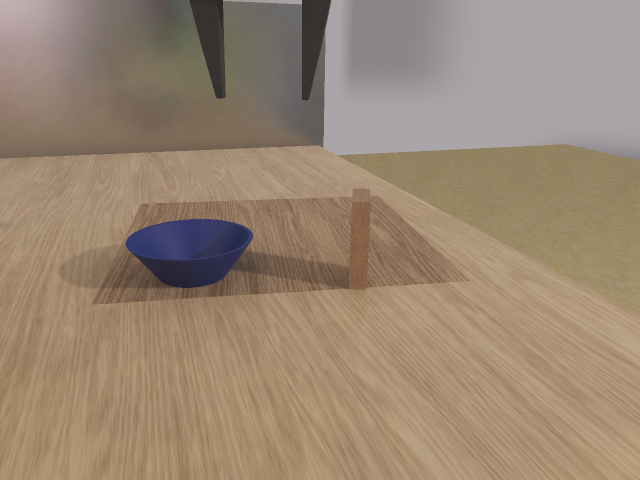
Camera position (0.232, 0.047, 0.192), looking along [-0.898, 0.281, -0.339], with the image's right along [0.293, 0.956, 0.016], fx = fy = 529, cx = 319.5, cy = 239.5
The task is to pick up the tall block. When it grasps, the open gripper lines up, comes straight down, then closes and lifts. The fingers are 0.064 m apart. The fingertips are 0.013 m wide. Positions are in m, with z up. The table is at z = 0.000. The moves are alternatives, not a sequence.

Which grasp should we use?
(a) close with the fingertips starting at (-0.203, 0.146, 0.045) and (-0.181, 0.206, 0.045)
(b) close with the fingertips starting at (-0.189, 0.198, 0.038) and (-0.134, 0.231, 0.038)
(b)
